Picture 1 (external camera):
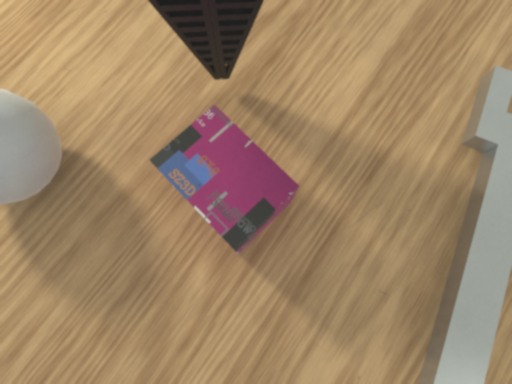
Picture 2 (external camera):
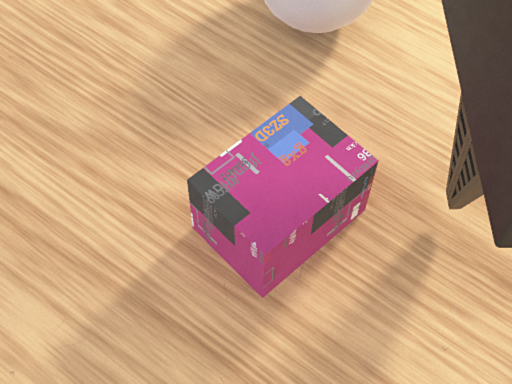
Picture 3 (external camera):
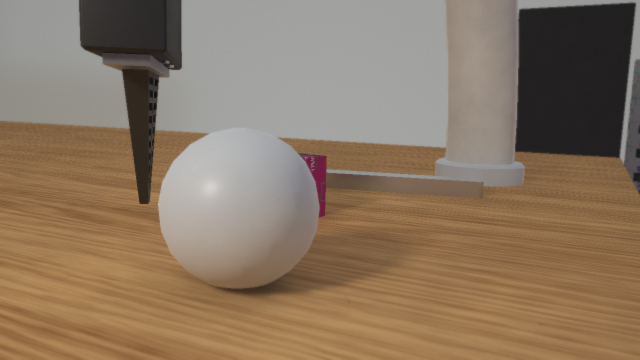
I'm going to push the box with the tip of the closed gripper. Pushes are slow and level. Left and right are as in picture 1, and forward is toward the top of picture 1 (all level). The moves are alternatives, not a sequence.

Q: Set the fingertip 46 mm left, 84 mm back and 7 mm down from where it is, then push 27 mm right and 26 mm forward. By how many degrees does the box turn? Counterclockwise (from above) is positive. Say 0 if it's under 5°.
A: -36

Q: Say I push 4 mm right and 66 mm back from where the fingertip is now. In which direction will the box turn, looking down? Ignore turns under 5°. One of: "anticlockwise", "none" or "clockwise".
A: anticlockwise

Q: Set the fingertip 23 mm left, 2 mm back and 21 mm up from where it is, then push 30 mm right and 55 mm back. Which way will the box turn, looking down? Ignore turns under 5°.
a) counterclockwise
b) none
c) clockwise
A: c
